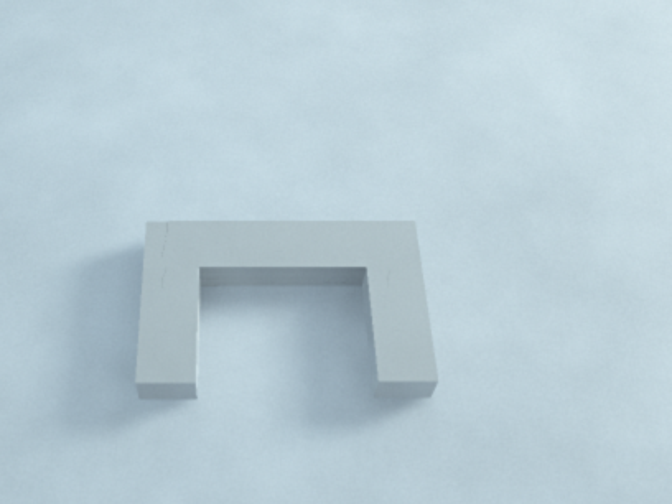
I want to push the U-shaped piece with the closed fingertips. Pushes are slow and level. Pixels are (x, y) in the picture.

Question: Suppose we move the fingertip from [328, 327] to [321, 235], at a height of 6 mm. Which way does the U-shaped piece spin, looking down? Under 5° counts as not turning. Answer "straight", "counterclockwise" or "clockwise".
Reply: counterclockwise

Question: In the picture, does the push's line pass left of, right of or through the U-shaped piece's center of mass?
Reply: Right of it

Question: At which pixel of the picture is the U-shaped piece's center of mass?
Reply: [282, 288]

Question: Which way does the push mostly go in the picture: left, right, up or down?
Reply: up
